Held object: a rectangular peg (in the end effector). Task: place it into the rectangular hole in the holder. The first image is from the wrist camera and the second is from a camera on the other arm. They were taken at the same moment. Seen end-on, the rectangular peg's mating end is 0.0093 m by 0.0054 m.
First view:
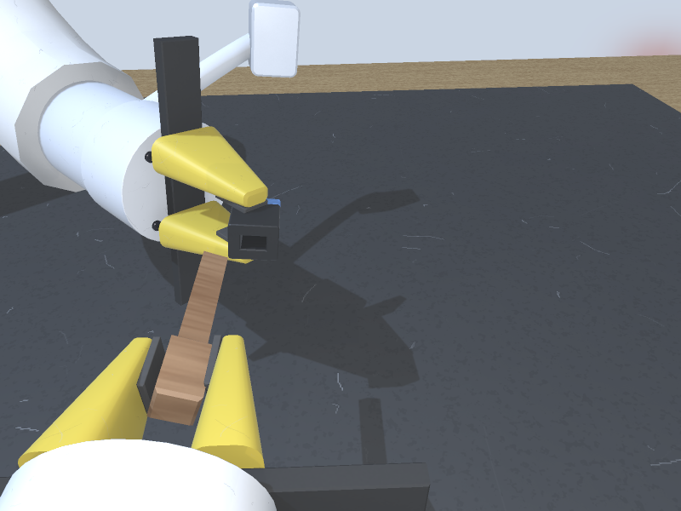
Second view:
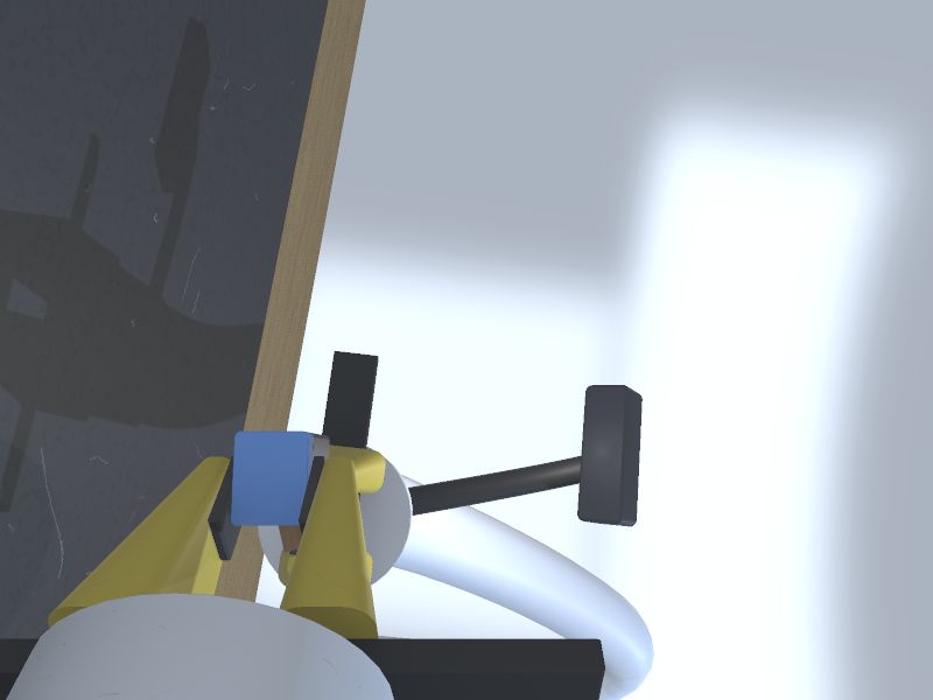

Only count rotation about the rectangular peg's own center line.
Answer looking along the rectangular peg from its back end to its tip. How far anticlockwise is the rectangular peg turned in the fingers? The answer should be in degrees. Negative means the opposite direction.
-21.7
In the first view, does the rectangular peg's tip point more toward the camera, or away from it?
Away
